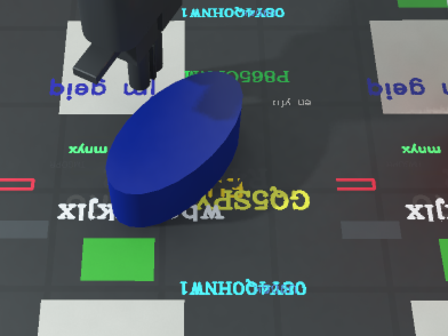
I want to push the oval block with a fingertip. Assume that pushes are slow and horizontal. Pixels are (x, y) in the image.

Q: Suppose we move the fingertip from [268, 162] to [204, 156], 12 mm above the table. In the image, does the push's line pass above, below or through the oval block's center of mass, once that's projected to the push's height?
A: Through it

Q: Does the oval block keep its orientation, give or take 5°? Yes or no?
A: Yes
